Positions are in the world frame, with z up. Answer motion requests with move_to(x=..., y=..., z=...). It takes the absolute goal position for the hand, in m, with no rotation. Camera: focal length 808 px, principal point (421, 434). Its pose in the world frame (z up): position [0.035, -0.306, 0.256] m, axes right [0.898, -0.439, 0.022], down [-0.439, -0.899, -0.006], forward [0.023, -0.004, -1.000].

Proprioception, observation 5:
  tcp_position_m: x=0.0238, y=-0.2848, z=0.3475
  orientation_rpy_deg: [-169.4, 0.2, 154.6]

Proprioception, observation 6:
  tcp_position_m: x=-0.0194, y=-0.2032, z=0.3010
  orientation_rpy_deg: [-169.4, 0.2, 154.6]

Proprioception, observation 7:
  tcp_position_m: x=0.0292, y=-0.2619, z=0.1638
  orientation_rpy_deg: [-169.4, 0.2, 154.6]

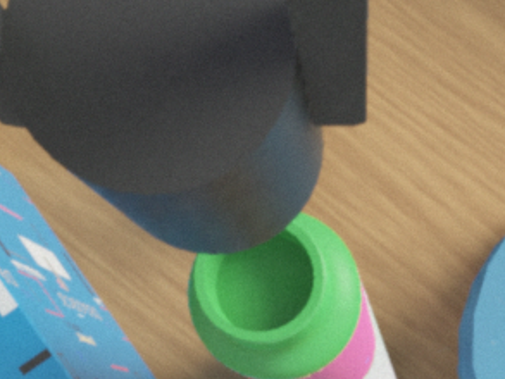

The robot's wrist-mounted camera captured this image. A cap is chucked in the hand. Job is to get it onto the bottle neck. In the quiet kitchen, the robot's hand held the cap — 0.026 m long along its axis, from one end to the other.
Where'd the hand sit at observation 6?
x=-0.0194, y=-0.2032, z=0.3010

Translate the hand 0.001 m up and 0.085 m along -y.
move_to(x=0.0292, y=-0.3469, z=0.1648)

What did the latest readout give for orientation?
[-169.4, 0.2, 154.6]
